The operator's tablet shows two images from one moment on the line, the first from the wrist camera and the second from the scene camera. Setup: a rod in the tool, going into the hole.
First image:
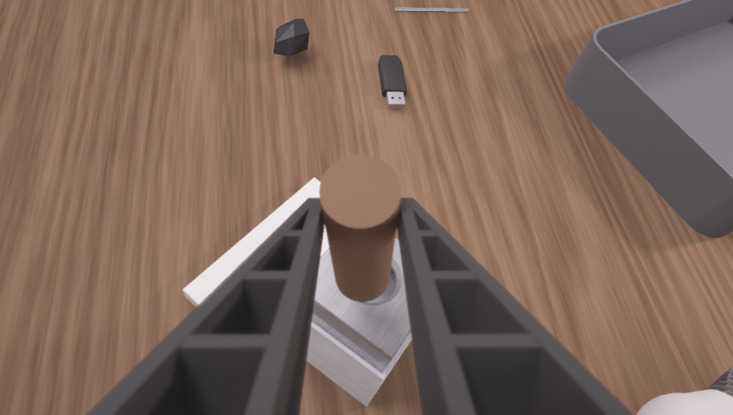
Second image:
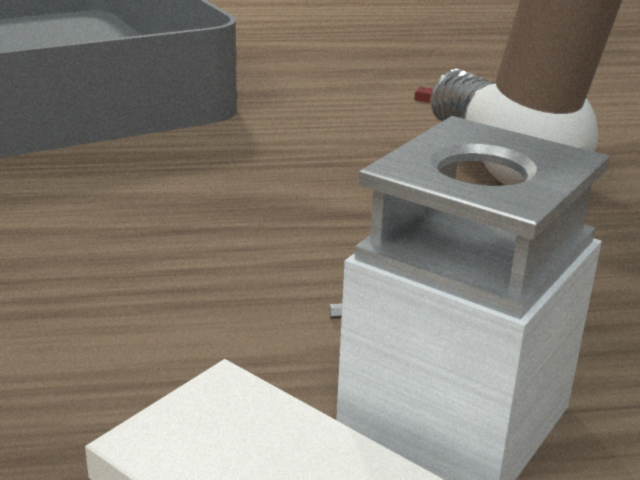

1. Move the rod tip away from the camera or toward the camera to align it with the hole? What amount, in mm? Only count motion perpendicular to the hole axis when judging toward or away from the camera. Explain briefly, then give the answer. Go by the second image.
The second image: tip at [539, 92], hole at [483, 163]
The first image: tip at [362, 275], hole at [371, 276]
Let g be the gap along the axis, d the offset away from the second image's camera, and s the offset to the right in the second image
s ≈ 10.3 mm
In the second image it looks 17.1 mm out along the axis: 0.92 g + 0.39 d - 0.01 s = 17.1
In the first image it looks -3.4 mm across the axis (right is positive): 1.0 d + 0.05 s = -3.4
Solving: g = 20.4 mm, d = -3.9 mm
Answer: 3.9 mm away
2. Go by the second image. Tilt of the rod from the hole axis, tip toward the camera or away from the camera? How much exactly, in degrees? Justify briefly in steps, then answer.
If it were straight, the rod would be seen about 72° from end-on
It's seen about 67° from end-on
Its top leans 72 - 67 = 5° toward the camera, so its tip points away from the camera
Answer: 5° away
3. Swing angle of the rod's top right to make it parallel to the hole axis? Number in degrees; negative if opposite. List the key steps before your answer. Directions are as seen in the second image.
Tip at [539, 92]
20 mm back along its center line: [568, 6]
If it were straight, that would be at [553, 2]
The difference has a component of 15.3 px right
At about 4.86 px/mm, that's 15.3 / 4.86 = 3.1 mm
Its top leans asin(3.1 / 20) = 9° that way, so its tip points left
Answer: -9
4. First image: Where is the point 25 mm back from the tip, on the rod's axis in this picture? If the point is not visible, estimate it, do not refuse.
[361, 251]
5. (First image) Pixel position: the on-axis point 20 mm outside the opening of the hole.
[378, 254]
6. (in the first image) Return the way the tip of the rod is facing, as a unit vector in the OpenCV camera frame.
[0.00, 0.42, 0.91]
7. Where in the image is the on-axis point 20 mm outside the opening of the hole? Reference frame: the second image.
[493, 83]
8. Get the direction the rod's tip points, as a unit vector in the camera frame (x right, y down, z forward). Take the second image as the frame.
[-0.16, 0.81, 0.57]
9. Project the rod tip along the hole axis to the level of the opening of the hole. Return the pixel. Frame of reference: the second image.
[526, 175]
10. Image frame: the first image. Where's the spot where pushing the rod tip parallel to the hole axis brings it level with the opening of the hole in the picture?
[356, 296]
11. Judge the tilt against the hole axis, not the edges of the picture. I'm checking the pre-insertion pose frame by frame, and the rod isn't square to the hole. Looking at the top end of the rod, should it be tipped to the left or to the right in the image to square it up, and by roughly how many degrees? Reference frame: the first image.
To the right, about 5°
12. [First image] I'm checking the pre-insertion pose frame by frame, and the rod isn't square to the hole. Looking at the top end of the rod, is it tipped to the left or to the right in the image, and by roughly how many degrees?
To the left, about 5°
